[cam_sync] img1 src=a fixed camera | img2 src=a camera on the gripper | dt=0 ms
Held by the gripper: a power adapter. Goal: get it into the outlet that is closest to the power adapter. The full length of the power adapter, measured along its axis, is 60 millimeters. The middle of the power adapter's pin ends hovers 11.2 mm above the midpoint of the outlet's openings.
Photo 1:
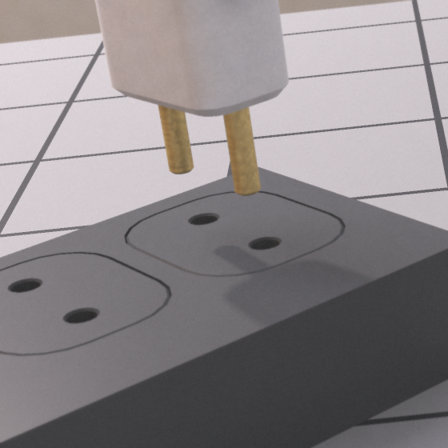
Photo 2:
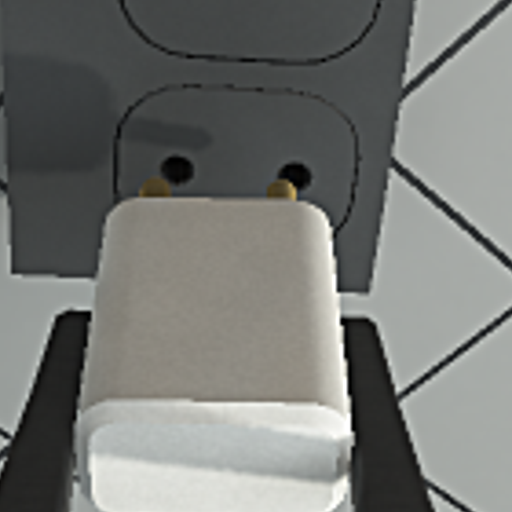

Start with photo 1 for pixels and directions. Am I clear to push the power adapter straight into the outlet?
Not yet. Twist the power adapter 2.5° clockwise, as seen from its rear end. Shift the power adapter 0.20 cm right and 0.46 cm away from the camera. Then slide it straight in.
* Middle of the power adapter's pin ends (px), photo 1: [214, 181]
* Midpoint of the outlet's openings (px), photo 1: [233, 230]
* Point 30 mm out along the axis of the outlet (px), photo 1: [207, 66]
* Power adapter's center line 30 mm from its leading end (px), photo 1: [186, 7]
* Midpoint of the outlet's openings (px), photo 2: [235, 173]
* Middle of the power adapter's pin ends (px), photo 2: [218, 188]
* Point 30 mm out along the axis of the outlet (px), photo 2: [235, 285]
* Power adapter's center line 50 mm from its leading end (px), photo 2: [213, 414]
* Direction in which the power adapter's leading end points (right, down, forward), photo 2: [0.02, -0.61, 0.80]
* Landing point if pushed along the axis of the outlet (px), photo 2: [219, 151]
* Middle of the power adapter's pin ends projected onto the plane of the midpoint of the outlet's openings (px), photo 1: [224, 241]
